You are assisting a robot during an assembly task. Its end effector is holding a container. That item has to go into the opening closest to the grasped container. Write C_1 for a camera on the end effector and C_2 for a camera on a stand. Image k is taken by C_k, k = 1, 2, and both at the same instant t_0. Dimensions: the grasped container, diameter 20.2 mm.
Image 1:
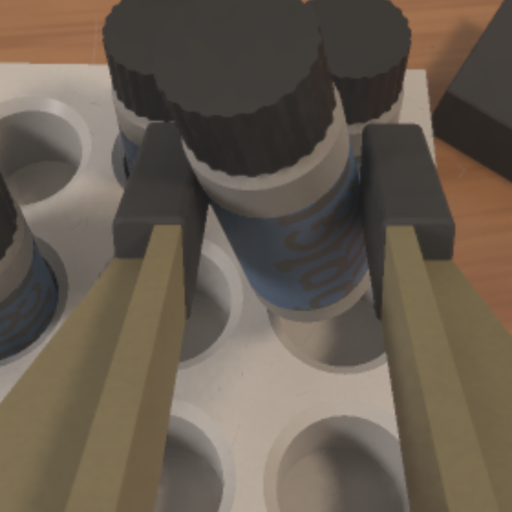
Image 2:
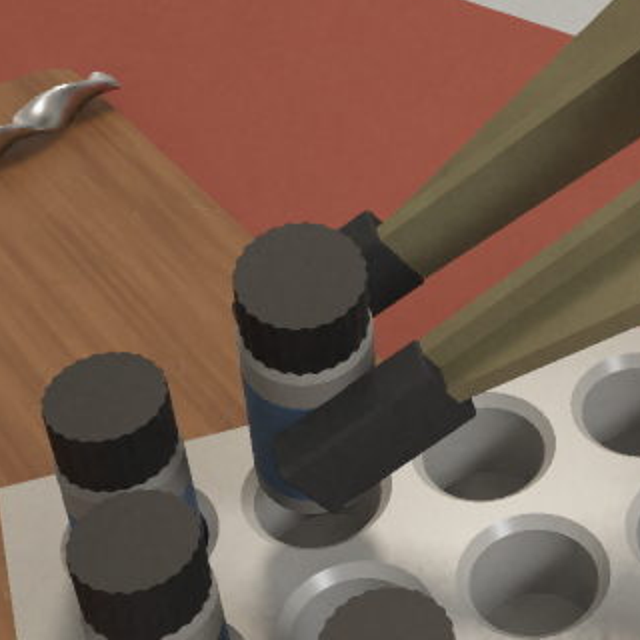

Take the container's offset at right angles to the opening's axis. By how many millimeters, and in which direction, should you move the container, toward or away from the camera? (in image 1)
0.9 mm away from the camera
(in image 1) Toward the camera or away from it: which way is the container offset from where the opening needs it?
Toward
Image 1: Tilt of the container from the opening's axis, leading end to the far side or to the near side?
far side
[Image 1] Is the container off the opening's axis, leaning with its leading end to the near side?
no
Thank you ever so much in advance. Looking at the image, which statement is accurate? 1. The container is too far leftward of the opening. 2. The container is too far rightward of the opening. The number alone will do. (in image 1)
1
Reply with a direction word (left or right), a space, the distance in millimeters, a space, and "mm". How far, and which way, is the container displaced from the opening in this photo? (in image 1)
left 5.5 mm
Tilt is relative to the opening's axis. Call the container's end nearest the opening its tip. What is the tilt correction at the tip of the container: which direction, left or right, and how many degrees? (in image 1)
Left, 11°
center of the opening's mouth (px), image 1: (342, 300)
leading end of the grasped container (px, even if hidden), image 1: (313, 267)
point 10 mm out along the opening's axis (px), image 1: (346, 274)
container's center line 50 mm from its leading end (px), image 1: (245, 76)
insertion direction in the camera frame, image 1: [-0.02, 0.58, 0.81]
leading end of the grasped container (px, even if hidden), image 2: (317, 465)
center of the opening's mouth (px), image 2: (316, 490)
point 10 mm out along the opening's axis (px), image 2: (311, 452)
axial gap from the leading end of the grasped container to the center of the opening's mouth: 12.6 mm
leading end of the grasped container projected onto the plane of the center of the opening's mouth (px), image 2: (324, 513)
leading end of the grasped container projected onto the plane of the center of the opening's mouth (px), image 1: (309, 301)
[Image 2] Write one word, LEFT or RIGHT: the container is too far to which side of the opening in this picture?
RIGHT
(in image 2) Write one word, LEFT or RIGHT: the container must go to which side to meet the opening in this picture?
LEFT
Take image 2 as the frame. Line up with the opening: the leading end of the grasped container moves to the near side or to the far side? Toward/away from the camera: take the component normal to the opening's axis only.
far side
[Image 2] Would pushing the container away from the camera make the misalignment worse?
No
